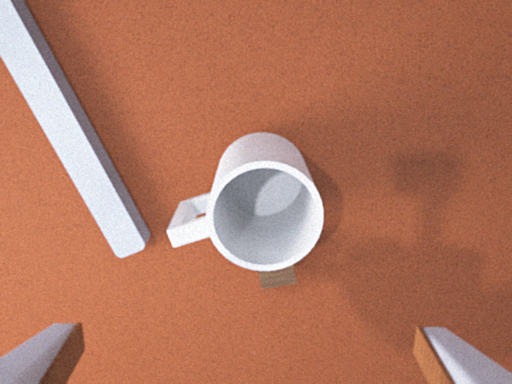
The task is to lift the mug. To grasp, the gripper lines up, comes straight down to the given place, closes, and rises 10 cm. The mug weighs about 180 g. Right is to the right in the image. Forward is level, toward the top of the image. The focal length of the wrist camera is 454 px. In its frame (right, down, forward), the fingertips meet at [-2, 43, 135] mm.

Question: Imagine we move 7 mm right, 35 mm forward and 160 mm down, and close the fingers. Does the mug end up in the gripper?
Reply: No

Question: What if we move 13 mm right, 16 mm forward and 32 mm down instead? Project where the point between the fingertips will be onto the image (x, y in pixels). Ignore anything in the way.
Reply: [286, 241]

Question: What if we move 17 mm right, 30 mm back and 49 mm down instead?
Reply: [292, 326]

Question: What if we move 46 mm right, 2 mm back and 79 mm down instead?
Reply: [351, 236]
